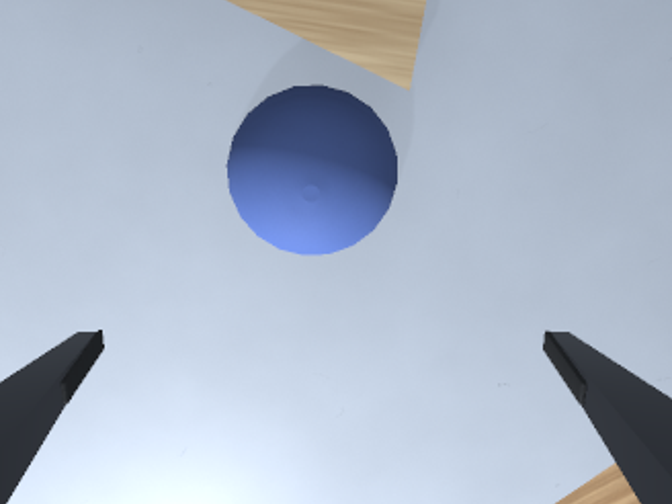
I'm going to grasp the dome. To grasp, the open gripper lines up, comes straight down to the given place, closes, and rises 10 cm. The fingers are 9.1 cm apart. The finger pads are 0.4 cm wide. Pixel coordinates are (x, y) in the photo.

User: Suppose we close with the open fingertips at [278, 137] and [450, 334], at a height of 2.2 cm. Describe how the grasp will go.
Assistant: A finger hits the dome on the way in.
